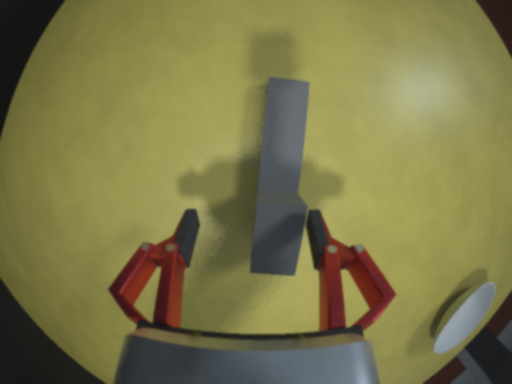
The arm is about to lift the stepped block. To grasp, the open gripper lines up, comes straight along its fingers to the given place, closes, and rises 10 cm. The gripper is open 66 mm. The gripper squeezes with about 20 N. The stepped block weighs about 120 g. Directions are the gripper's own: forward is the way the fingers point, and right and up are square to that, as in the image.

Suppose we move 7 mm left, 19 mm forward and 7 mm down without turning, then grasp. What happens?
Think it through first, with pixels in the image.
Open fingertips: [196, 205] and [290, 206]
Their height above the table: 37 mm
Way in: a finger hits the stepped block at [301, 235].
Answer: A finger hits the stepped block on the way in.

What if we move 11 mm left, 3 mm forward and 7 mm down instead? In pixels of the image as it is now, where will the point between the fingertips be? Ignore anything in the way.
[235, 222]

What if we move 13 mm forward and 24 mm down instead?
[253, 229]

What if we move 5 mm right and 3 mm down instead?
[260, 221]
